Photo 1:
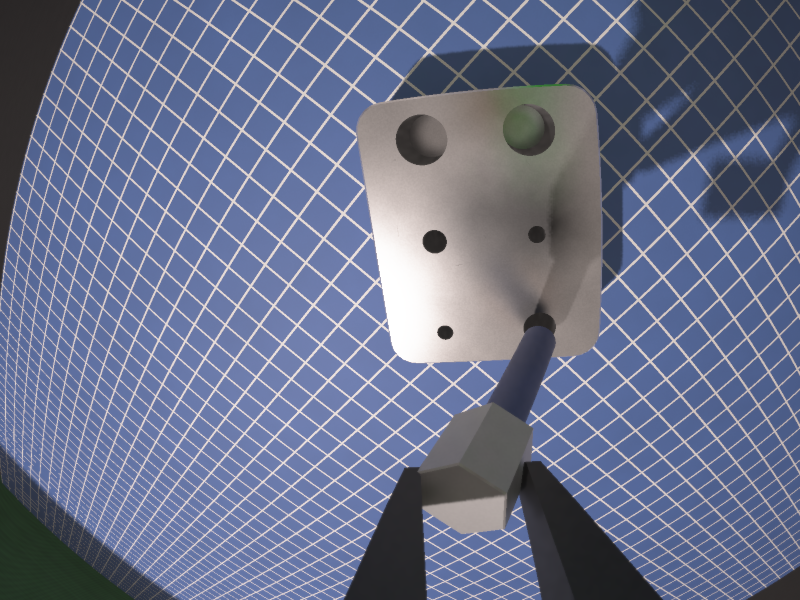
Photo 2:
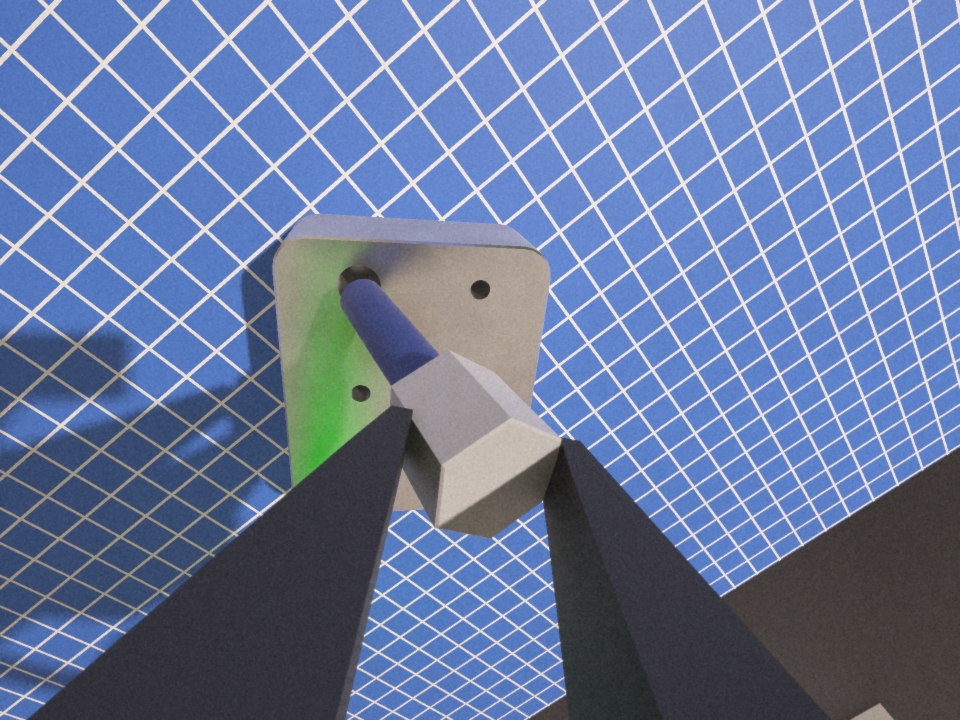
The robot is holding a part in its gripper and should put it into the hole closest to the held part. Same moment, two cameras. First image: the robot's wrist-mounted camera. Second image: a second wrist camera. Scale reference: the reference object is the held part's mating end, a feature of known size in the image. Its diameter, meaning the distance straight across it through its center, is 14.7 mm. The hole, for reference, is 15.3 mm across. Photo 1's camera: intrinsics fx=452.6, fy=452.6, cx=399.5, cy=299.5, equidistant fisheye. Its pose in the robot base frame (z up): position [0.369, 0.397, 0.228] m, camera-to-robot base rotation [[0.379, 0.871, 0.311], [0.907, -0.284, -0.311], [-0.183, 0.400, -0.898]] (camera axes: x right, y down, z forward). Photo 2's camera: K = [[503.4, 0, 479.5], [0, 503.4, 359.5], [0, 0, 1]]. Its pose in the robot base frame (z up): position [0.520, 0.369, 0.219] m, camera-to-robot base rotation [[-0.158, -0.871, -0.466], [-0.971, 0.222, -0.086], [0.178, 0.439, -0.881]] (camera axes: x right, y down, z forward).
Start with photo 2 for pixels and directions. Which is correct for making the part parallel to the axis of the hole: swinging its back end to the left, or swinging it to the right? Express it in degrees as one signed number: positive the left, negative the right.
17

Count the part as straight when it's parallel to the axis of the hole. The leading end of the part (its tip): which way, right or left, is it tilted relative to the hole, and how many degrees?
Left, 17°
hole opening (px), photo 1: (539, 327)
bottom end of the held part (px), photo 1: (539, 341)
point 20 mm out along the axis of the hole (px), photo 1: (543, 349)
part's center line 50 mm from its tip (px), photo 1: (509, 406)
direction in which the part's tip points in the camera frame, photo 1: [0.46, -0.37, 0.81]
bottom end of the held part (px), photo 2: (362, 299)
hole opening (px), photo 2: (359, 286)
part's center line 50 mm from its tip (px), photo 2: (414, 369)
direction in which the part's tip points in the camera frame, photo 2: [-0.45, -0.45, 0.77]
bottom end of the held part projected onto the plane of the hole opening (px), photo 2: (363, 287)
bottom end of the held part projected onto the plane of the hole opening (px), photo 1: (536, 327)
